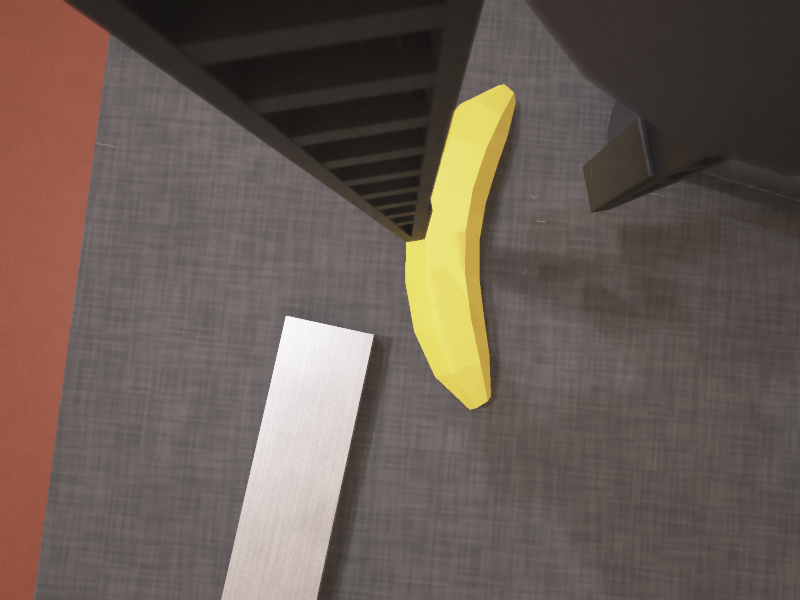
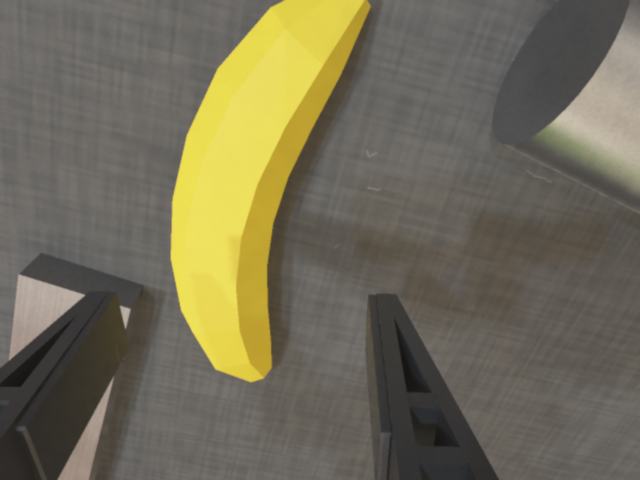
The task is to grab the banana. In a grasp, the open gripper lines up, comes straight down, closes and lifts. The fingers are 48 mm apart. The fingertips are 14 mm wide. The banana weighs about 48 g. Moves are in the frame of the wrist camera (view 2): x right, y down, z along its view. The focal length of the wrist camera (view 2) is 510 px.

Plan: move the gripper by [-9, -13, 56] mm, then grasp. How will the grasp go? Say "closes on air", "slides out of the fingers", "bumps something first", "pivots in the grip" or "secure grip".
secure grip

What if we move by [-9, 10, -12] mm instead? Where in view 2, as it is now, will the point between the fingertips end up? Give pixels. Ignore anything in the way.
[182, 388]

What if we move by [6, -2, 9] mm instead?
[277, 307]
